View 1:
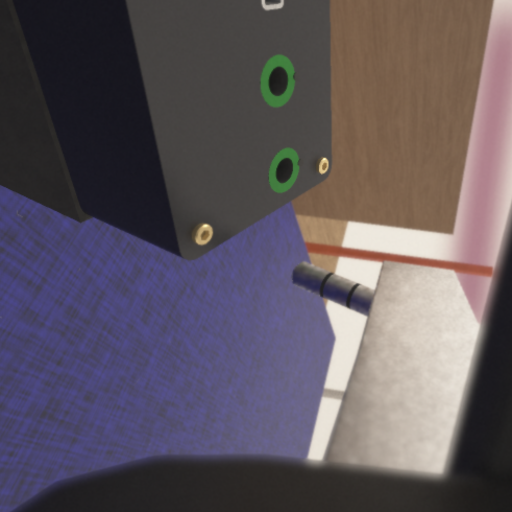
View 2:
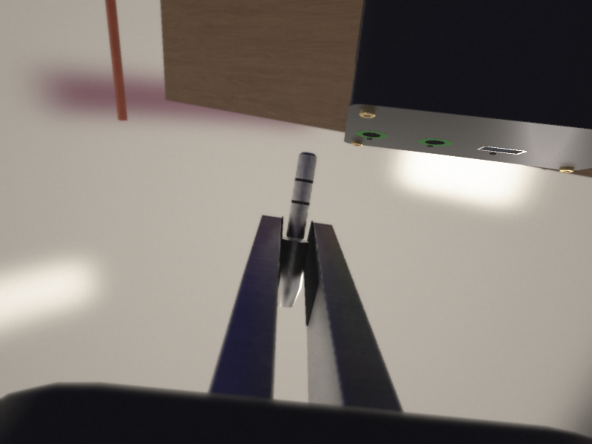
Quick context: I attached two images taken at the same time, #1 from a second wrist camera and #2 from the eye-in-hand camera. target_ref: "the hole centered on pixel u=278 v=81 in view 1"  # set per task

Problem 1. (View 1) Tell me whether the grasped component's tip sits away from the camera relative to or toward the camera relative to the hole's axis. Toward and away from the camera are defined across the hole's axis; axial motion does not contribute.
Away

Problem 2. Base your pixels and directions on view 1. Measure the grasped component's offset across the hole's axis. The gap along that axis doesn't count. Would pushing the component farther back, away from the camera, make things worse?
Yes

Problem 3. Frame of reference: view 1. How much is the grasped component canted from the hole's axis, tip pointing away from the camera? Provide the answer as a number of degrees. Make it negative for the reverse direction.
-1
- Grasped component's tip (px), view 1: (297,272)
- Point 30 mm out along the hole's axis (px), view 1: (393,108)
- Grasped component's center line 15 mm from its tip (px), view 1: (348,293)
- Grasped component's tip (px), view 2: (308,153)
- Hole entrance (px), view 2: (435,142)
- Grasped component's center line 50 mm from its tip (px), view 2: (285,295)
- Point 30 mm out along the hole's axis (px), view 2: (421,225)
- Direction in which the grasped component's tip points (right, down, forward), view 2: [0.16, -0.98, -0.07]
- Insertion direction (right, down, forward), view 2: [0.14, -0.99, -0.05]
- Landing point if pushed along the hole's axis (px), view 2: (313,120)
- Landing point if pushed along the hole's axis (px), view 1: (262,257)
